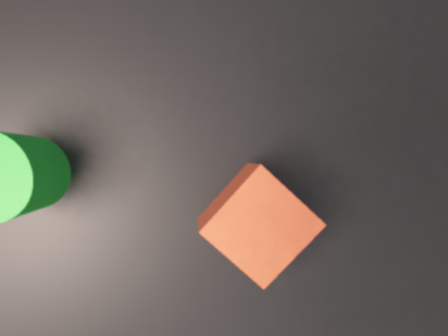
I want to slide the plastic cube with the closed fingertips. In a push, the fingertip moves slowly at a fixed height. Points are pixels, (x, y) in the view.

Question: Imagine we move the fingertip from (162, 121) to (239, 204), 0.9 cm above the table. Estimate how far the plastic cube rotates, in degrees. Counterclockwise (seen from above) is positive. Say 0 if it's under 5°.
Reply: 0
